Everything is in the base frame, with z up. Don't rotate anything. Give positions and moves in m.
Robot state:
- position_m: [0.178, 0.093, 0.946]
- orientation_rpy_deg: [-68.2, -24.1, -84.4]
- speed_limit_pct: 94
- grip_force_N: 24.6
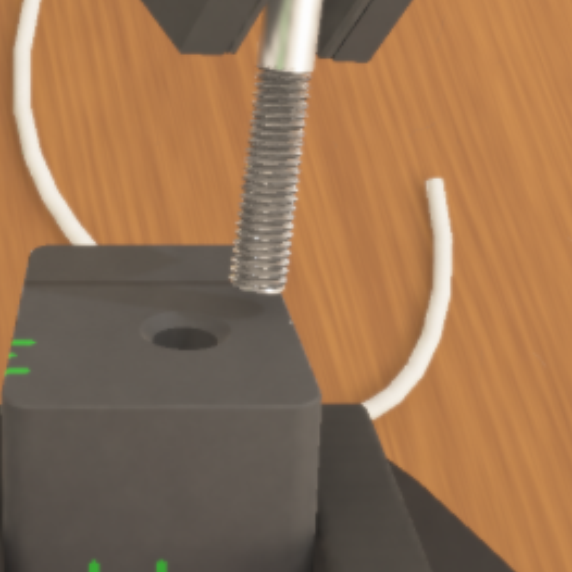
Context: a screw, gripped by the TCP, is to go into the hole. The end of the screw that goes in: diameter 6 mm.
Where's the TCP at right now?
[0.178, 0.093, 0.946]
